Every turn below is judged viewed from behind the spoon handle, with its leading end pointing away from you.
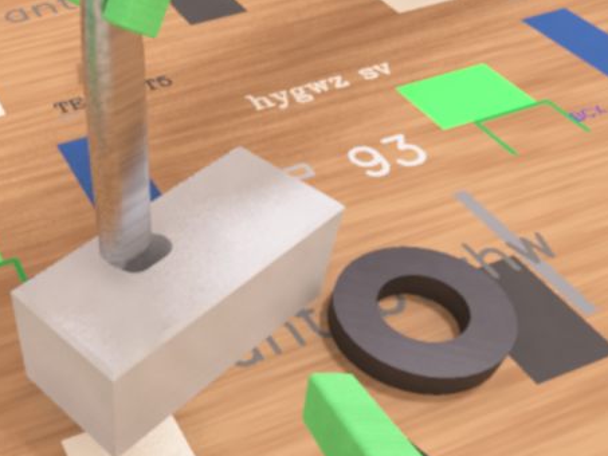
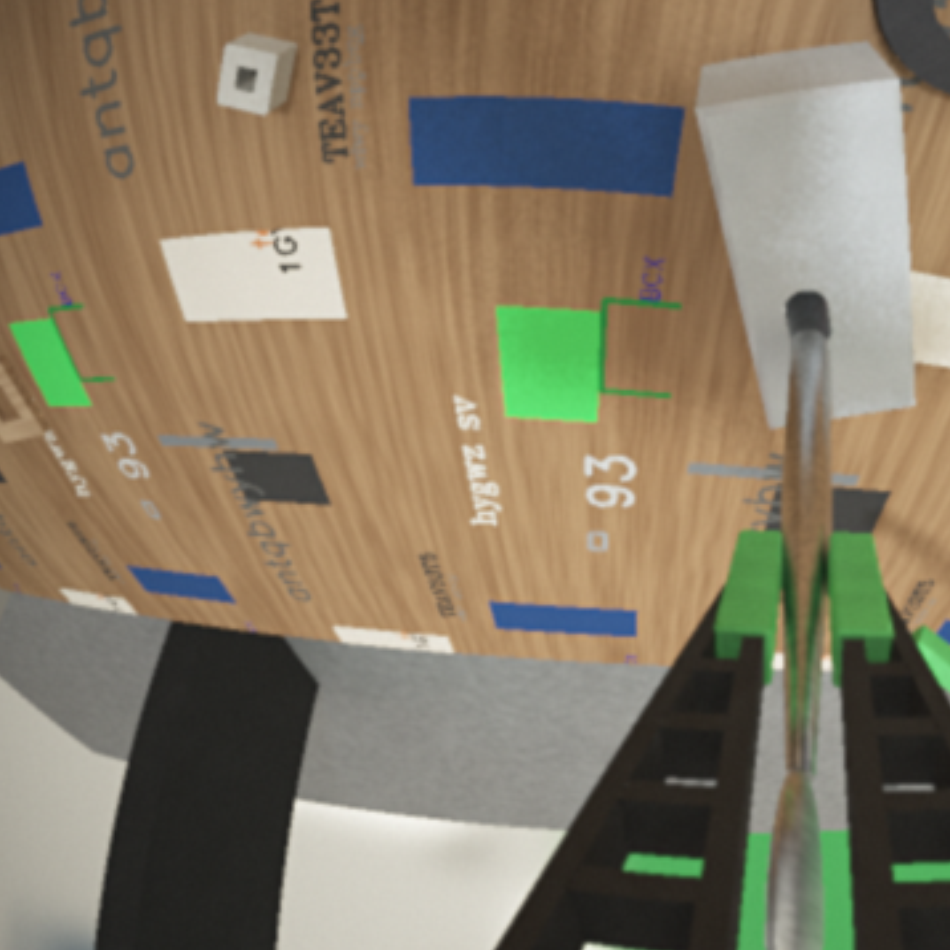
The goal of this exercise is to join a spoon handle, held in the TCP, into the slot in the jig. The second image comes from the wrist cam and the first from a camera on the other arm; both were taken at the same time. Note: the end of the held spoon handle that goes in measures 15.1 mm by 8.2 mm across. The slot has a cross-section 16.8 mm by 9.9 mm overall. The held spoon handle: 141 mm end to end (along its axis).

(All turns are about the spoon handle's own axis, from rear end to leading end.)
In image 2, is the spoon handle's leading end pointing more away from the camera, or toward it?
Away

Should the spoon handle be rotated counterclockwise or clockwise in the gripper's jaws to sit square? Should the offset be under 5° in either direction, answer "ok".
Clockwise

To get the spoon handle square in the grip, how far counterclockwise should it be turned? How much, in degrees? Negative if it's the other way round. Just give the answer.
-10
